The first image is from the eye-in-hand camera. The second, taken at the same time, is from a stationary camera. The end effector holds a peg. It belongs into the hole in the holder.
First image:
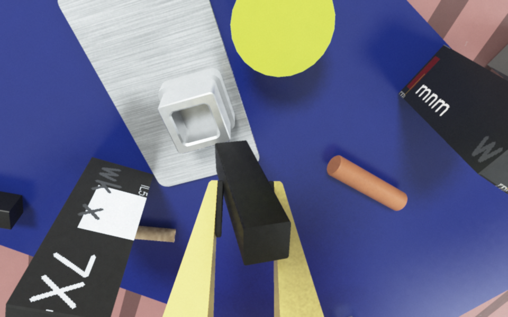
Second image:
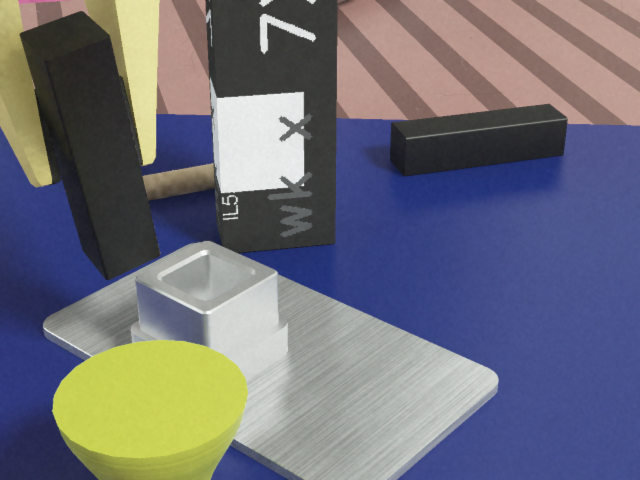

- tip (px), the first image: (231, 156)
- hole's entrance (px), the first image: (195, 125)
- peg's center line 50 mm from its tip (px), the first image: (263, 234)
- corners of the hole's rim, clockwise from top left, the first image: (169, 113), (206, 103), (219, 136), (184, 145)
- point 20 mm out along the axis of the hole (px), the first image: (190, 153)
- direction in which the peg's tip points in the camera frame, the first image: [-0.24, -0.45, 0.86]
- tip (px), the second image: (121, 252)
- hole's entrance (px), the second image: (206, 274)
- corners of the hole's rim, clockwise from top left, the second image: (157, 276), (206, 250), (255, 272), (206, 300)
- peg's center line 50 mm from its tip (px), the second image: (69, 54)
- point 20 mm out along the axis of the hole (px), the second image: (201, 192)
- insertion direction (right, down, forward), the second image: [0.00, 0.87, 0.48]
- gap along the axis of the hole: 4.0 mm
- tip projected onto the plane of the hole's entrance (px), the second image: (122, 268)
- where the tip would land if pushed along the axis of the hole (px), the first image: (231, 150)
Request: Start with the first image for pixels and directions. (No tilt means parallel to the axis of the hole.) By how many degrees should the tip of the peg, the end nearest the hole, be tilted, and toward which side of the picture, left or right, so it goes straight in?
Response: 9° to the right
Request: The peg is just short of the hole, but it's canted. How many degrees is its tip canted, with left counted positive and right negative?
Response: +9°
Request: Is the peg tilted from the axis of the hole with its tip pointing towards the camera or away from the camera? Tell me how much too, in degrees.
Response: away, 8°
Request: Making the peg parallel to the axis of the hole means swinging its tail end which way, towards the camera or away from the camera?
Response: away
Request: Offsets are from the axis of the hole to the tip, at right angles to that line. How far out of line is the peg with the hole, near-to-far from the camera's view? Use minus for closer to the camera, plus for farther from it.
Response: +10.9 mm
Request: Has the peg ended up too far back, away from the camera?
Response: Yes
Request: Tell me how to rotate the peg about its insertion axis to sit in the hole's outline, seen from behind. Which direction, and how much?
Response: Counterclockwise, 17 degrees
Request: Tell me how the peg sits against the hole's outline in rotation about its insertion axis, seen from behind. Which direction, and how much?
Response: Clockwise, 17 degrees
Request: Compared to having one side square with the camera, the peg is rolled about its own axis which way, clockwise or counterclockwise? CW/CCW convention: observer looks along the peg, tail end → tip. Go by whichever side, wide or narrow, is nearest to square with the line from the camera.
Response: clockwise
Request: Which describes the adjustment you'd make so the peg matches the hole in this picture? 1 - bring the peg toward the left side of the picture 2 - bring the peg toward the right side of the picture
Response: 1
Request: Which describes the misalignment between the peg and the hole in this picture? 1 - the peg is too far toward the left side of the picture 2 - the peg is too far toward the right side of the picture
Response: 2
